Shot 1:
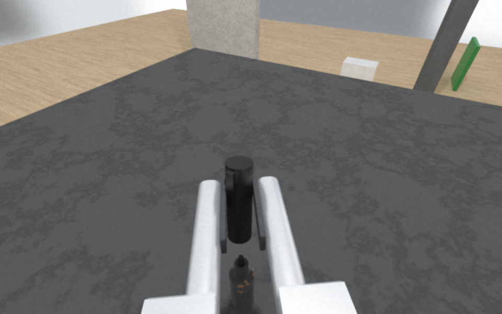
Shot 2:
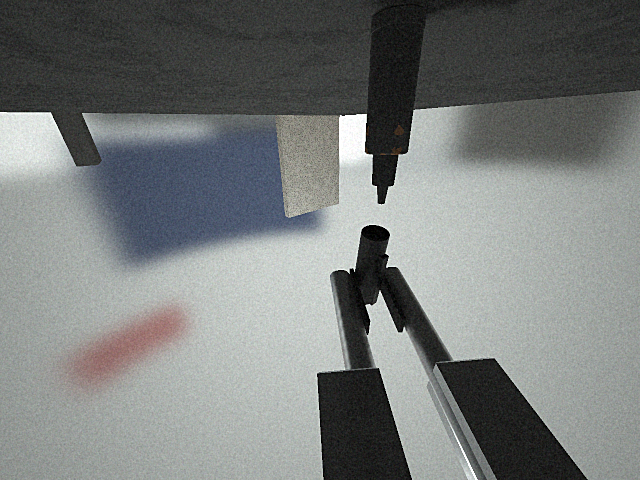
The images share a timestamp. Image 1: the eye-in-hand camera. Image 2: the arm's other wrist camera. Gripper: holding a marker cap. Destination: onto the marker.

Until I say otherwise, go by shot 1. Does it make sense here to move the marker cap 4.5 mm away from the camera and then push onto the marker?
Not yet. That move goes the wrong way. Tilt the marker cap's back end 12° towards the camera, pivoting on its leading end. Shift the marker cap 4.5 mm towards the camera. Then guide it straight on.
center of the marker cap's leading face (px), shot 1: (239,235)
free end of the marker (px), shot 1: (240,256)
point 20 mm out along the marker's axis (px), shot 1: (240,238)
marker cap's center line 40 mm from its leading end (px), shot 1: (239,177)
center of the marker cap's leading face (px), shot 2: (375,232)
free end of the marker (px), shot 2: (381,203)
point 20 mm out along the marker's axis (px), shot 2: (377,242)
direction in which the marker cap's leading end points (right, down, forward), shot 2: [0.02, -0.79, -0.61]
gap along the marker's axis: 16.5 mm
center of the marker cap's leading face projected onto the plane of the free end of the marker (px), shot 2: (378,200)
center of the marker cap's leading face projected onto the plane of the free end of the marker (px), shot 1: (240,250)
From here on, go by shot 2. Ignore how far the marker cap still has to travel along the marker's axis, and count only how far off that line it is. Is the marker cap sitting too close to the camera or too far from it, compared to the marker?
Too far
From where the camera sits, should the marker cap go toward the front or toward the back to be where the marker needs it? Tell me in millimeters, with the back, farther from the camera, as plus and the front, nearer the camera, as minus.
-4.3 mm
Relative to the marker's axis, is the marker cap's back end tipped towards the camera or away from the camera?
away
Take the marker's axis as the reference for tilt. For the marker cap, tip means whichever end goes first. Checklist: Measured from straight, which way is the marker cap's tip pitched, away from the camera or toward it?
The tip is pitched 10° toward the camera.
